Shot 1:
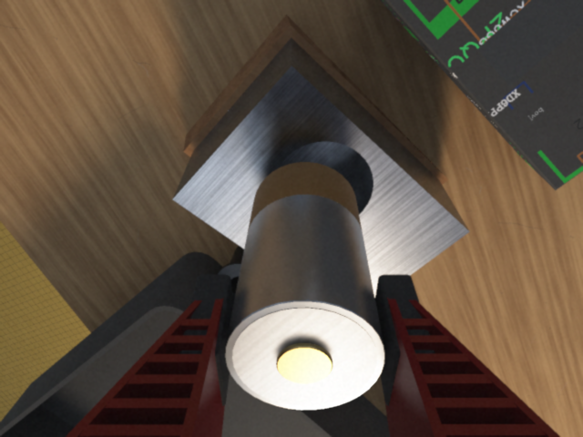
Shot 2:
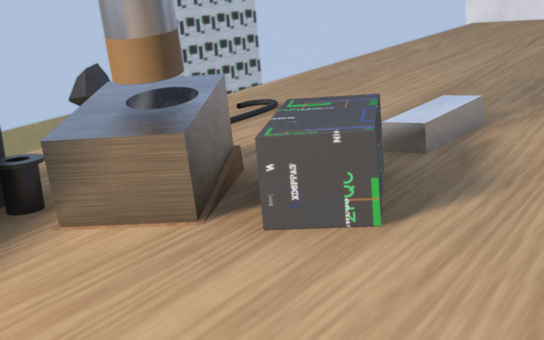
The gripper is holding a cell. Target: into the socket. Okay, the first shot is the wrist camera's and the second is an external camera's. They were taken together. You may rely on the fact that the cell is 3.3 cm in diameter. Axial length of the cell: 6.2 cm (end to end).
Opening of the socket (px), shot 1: [323, 188]
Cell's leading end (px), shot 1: [304, 208]
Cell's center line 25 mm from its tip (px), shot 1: [304, 255]
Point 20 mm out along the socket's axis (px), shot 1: [327, 220]
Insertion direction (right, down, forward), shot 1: [0.00, -0.55, 0.84]
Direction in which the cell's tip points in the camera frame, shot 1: [0.03, -0.53, 0.84]
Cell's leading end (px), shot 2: [148, 75]
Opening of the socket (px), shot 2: [162, 97]
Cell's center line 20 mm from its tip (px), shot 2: [141, 32]
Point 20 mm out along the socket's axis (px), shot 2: [155, 54]
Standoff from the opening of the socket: 9.8 mm
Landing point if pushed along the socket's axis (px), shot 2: [152, 96]
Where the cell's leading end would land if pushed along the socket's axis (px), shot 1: [304, 193]
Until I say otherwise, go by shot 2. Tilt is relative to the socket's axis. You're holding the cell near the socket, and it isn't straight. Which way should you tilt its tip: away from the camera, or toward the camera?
away
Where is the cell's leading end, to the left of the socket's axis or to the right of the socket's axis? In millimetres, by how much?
Left, 4.5 mm
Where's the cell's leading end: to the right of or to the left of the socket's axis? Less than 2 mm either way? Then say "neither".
Left
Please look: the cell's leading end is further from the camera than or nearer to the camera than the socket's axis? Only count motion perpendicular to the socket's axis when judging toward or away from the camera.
Further
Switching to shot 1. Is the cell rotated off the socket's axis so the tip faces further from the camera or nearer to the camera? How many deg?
Further, 1.0°
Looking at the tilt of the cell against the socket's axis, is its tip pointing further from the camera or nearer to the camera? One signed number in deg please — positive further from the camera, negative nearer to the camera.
1.0
